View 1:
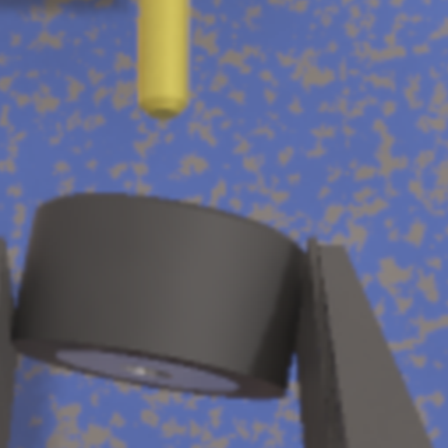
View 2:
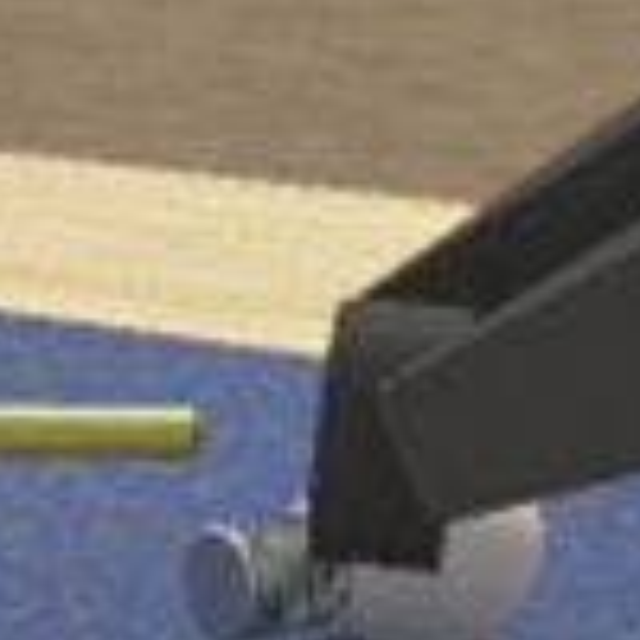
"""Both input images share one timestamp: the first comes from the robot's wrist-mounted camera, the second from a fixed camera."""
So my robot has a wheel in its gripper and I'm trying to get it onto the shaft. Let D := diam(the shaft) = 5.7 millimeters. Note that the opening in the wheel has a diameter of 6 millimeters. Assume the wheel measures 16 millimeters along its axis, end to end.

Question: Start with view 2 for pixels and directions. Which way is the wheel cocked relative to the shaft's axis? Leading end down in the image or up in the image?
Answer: Up
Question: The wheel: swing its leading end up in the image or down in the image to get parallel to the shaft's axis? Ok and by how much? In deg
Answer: 6° down
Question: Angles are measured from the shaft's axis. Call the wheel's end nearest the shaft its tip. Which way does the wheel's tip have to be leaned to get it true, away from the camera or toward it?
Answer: Toward
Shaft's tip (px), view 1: (162, 114)
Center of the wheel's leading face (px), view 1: (172, 233)
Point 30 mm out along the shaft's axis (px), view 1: (161, 373)
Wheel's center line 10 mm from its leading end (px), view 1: (156, 320)
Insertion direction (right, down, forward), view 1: [0.01, -0.97, 0.25]
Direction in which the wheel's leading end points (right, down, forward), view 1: [0.18, -0.97, 0.19]
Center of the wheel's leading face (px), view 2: (323, 428)
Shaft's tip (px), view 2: (201, 434)
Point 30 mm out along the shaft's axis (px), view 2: (457, 438)
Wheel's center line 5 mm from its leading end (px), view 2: (365, 433)
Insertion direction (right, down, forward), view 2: [-1.00, -0.01, -0.03]
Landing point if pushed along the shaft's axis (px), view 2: (201, 426)
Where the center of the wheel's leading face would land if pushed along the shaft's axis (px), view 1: (172, 112)
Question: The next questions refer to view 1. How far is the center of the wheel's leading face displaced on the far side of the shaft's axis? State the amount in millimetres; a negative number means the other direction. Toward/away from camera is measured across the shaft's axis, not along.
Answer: -1
